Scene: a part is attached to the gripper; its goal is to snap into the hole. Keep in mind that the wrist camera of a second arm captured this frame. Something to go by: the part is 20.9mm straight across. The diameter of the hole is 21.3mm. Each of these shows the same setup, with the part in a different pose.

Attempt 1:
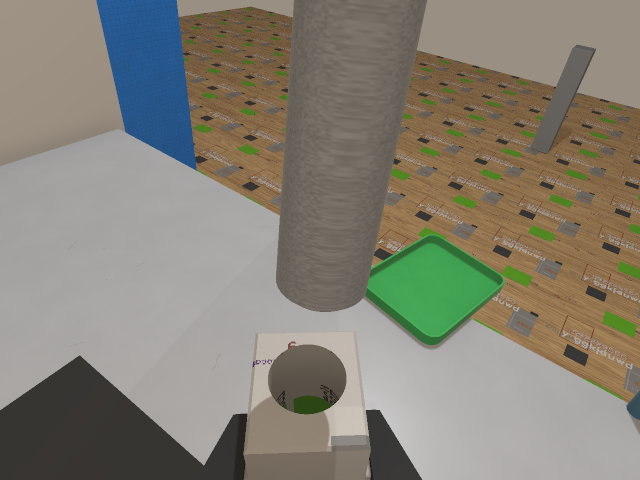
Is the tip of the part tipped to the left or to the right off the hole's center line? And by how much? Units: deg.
Left, 5°

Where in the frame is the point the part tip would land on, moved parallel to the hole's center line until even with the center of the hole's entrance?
(319, 365)

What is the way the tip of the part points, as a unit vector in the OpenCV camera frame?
[-0.11, 0.85, 0.52]

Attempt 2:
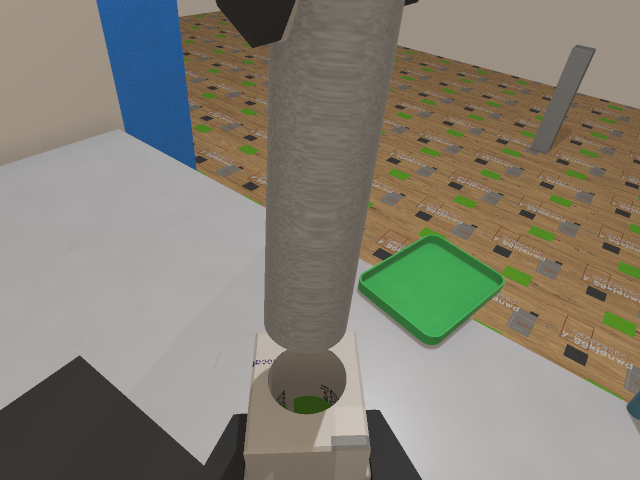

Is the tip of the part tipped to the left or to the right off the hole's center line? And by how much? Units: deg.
Left, 5°

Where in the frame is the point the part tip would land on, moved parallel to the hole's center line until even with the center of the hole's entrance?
(305, 363)

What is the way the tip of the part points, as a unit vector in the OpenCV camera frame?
[-0.09, 0.82, 0.57]

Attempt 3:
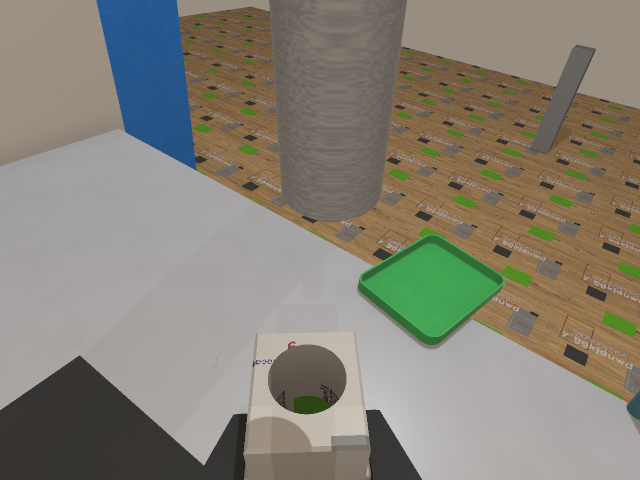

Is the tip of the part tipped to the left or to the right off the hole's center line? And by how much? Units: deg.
0°

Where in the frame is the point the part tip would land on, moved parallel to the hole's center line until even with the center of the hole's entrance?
(325, 344)

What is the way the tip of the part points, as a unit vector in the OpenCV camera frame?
[-0.01, 0.73, 0.68]

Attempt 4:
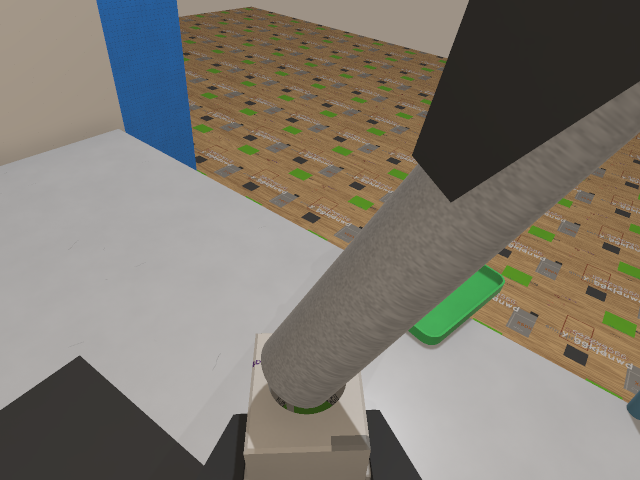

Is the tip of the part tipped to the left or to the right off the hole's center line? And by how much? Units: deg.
Left, 30°

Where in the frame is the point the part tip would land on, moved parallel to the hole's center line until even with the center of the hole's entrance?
(295, 387)

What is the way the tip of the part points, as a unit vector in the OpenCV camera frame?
[-0.52, 0.66, 0.54]

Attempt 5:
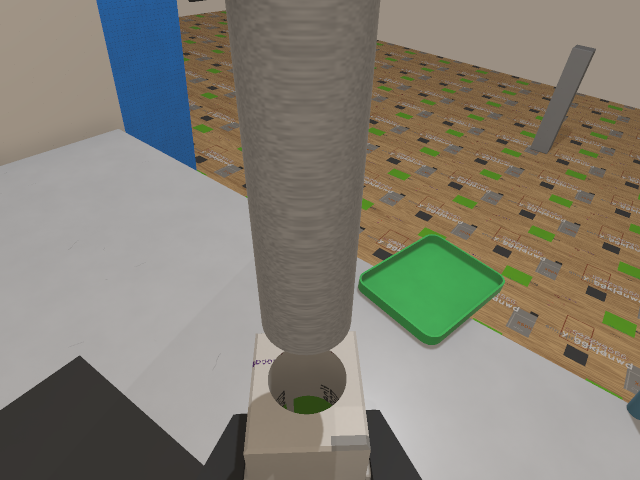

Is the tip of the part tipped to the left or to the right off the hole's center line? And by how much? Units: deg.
0°

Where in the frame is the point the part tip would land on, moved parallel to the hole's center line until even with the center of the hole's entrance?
(307, 376)

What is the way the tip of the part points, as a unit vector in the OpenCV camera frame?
[-0.02, 0.78, 0.63]

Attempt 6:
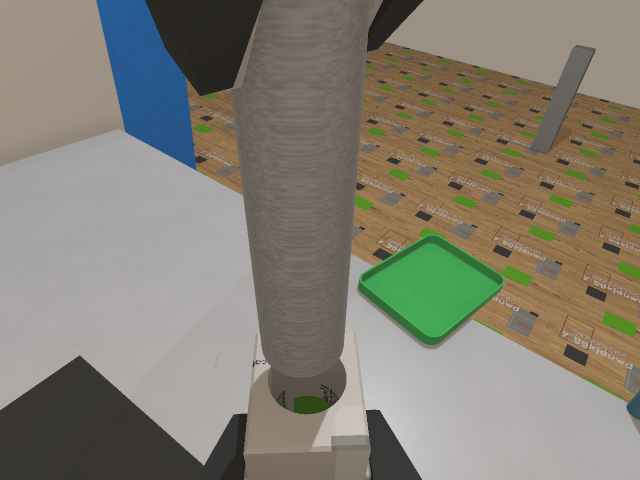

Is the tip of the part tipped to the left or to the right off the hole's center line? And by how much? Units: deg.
0°

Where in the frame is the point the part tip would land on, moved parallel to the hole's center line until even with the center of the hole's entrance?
(303, 371)

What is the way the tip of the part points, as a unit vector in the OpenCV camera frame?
[-0.02, 0.78, 0.63]

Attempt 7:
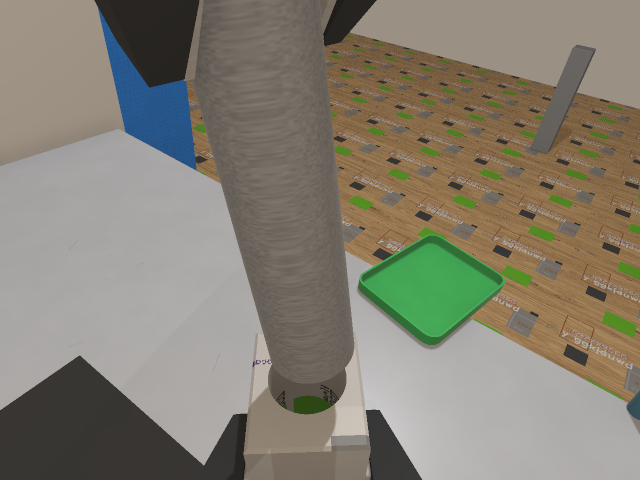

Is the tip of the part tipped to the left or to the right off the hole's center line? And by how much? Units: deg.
Right, 7°

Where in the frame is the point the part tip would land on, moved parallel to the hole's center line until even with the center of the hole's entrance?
(312, 381)

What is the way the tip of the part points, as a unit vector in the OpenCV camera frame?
[0.11, 0.81, 0.58]

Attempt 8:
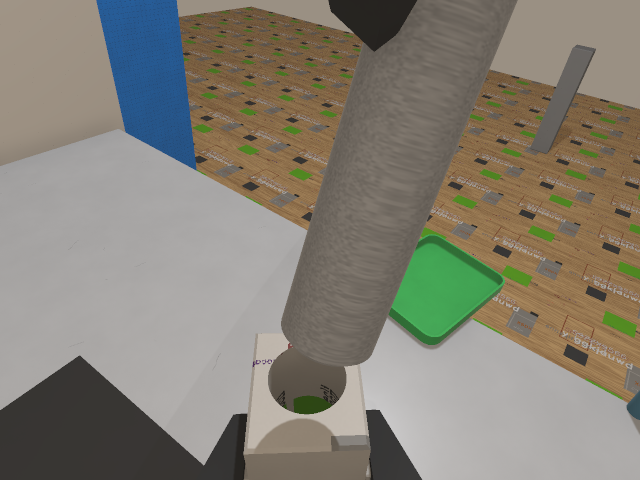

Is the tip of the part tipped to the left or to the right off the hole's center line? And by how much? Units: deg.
Left, 15°

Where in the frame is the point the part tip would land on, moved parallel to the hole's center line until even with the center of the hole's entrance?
(323, 402)

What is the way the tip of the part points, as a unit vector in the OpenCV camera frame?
[-0.28, 0.88, 0.38]
